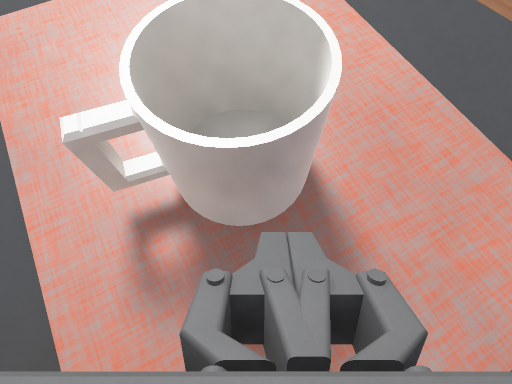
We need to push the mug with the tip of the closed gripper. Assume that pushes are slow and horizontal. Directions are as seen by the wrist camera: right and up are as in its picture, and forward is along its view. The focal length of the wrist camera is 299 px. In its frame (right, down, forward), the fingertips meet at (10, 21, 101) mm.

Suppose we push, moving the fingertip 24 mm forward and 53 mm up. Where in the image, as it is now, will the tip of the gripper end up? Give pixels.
(280, 116)

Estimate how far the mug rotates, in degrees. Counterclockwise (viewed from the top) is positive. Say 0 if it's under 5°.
24
